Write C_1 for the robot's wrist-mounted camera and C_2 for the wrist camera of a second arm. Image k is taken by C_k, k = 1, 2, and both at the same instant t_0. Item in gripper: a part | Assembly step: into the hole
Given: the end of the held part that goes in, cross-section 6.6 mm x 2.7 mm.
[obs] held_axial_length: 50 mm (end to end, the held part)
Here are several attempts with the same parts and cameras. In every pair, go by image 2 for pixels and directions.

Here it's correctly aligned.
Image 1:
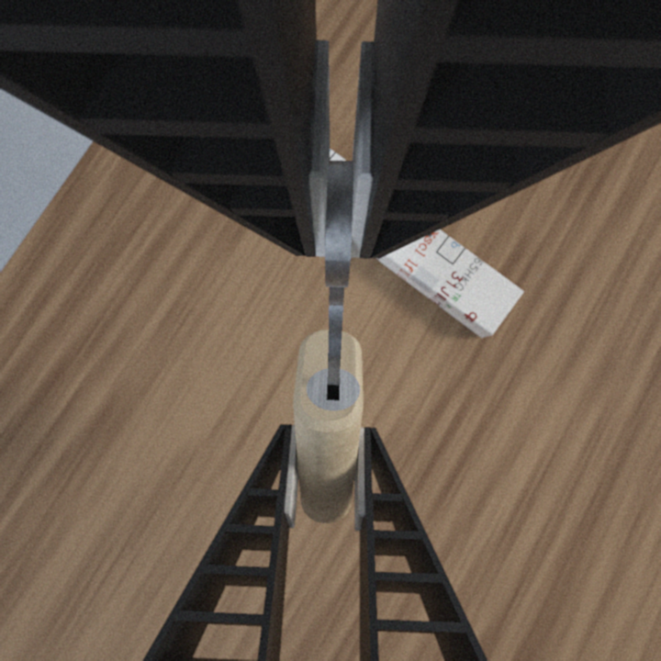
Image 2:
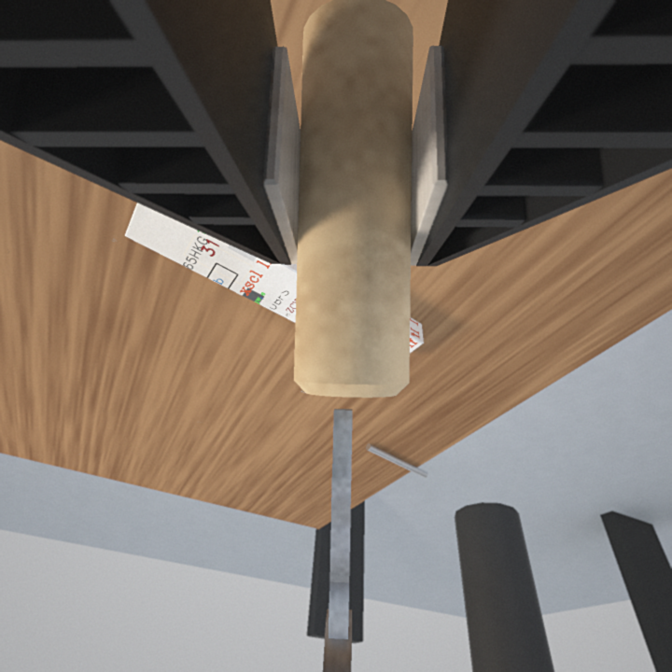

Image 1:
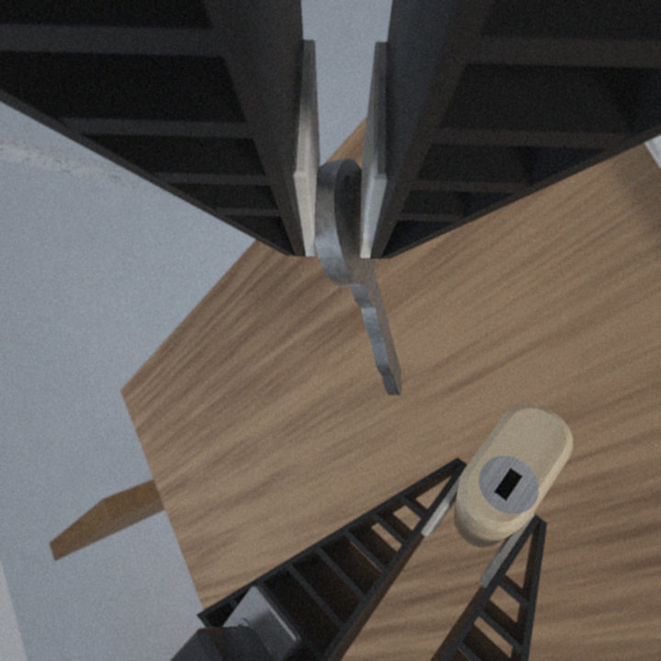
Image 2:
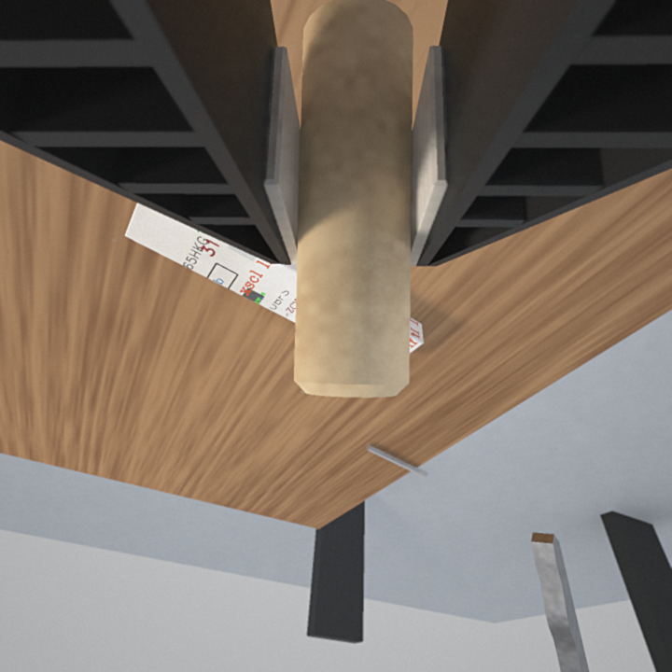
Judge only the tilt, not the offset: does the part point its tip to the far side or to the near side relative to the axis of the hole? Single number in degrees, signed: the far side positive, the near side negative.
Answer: -16

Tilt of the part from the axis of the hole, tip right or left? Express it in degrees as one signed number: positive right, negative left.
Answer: -14

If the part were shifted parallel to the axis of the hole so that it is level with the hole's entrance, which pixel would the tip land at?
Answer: (541, 398)

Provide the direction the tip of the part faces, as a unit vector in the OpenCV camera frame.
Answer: [-0.28, -0.95, -0.14]

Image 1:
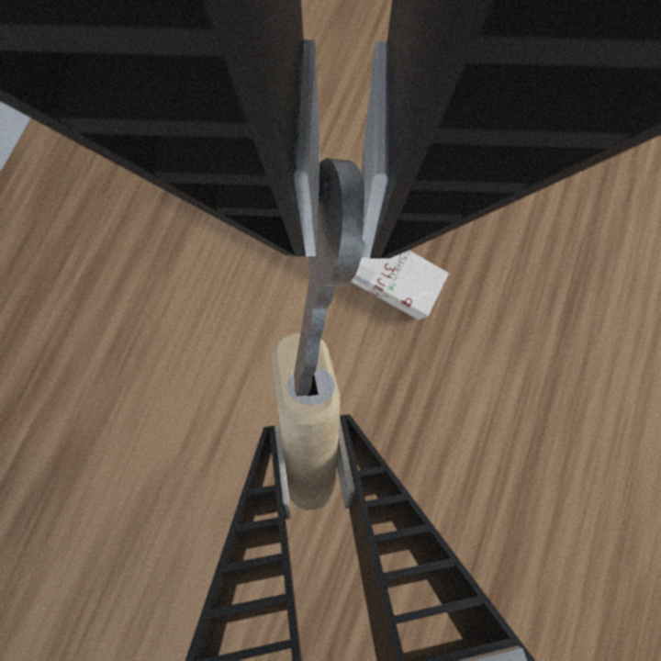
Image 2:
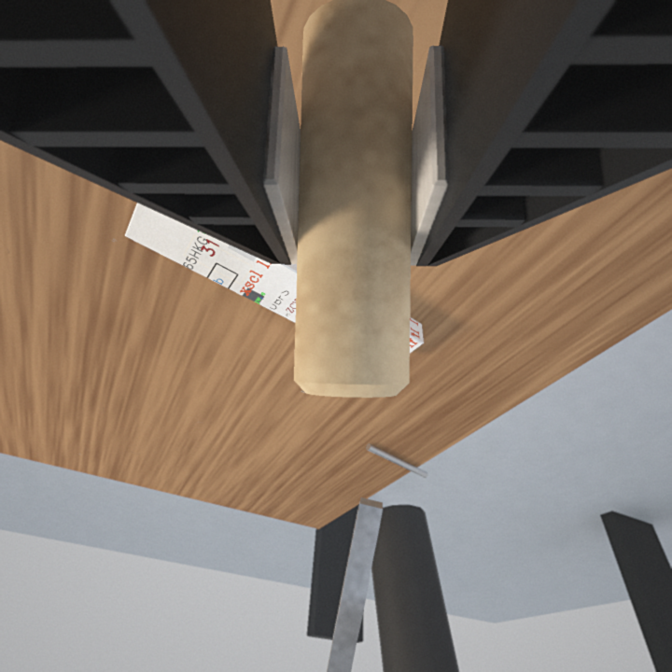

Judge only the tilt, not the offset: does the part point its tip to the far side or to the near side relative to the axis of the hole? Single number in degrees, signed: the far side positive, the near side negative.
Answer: -4

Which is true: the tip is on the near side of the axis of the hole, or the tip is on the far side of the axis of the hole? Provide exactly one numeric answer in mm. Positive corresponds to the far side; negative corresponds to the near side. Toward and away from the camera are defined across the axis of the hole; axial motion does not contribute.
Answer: -11

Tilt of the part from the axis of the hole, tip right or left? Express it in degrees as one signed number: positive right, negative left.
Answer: 10

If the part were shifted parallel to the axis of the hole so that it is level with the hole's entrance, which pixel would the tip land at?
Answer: (373, 399)

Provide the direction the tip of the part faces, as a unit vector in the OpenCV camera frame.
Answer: [0.19, -0.98, -0.02]

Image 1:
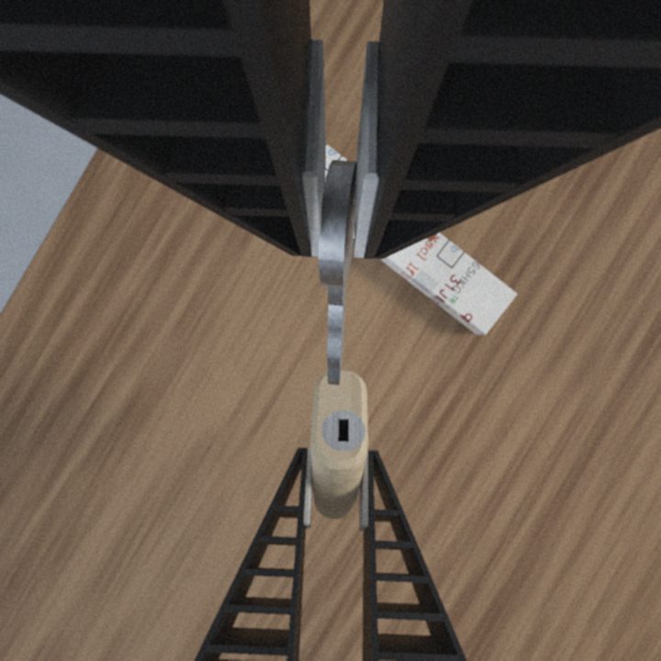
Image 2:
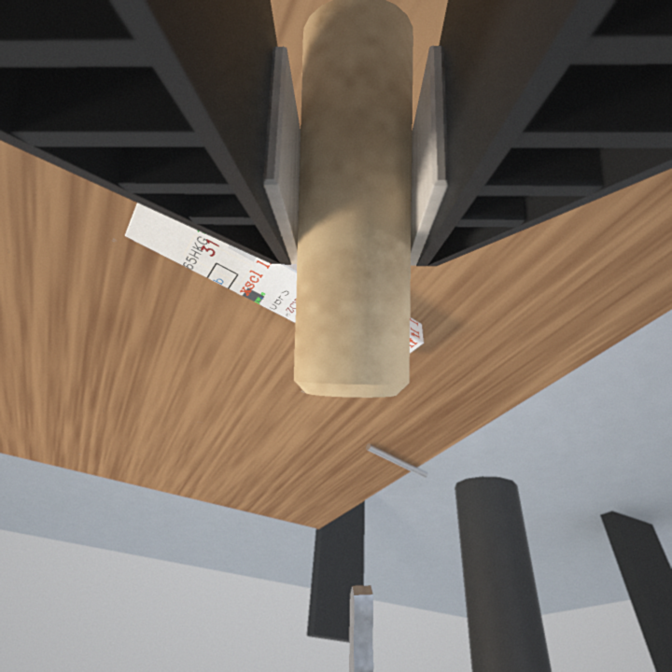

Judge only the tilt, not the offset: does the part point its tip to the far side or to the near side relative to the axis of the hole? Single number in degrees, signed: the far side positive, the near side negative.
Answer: -7

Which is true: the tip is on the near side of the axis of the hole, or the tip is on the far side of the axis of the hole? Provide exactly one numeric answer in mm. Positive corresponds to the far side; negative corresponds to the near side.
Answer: -1

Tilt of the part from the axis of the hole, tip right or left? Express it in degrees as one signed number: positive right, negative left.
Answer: 0

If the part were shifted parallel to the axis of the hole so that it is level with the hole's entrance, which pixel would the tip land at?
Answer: (366, 392)

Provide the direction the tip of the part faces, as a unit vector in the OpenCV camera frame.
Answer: [0.01, -1.00, -0.08]
